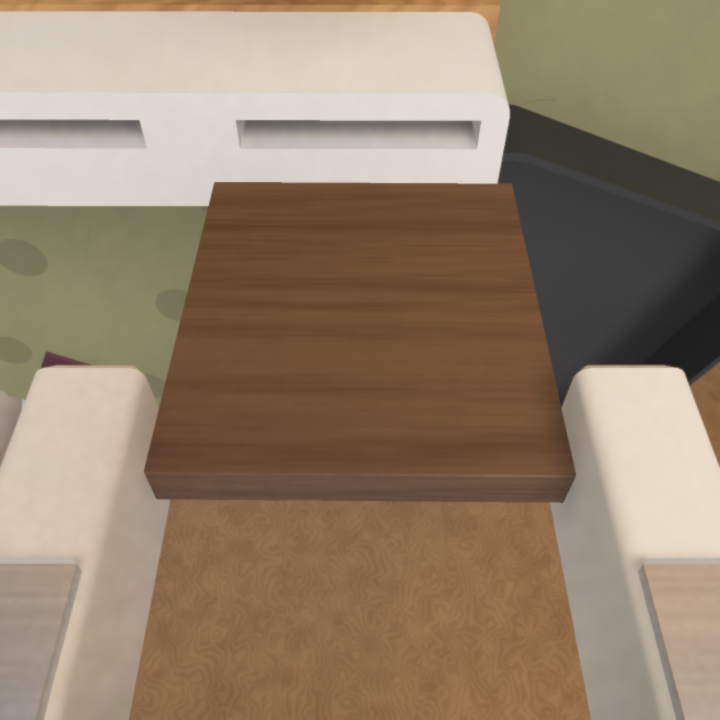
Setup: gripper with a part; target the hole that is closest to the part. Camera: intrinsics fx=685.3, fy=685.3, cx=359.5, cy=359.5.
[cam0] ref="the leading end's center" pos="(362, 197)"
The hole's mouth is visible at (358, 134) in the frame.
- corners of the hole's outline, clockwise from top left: (235, 120), (481, 120), (477, 149), (239, 148)
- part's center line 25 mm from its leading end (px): (361, 294)
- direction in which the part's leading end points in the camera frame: [0.01, -0.77, 0.64]
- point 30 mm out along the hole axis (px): (357, 223)
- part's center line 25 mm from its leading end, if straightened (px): (362, 296)
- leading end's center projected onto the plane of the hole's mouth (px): (362, 102)

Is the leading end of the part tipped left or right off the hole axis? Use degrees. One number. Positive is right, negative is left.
0

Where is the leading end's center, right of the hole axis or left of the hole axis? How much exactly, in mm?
0.9 mm right

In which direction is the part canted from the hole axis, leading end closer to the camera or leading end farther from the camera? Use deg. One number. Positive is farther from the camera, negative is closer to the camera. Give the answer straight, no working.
1

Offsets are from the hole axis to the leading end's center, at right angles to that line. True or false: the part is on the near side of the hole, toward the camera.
True
